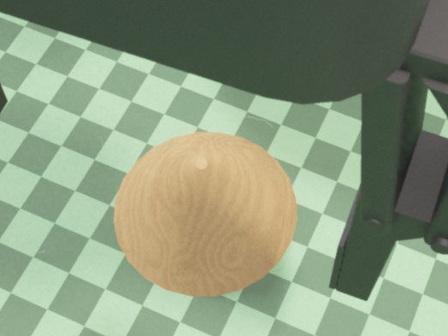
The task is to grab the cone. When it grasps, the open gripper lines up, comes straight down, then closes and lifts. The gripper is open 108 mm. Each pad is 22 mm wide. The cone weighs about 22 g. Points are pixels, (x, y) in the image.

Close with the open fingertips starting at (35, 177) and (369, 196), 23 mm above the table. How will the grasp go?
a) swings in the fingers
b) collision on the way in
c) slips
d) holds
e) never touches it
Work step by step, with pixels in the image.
Way in: clear.
The fingers overlap it by 10 mm from their tips.
They meet a corner or a slope.
That's too steep for friction to hold.
Answer: c
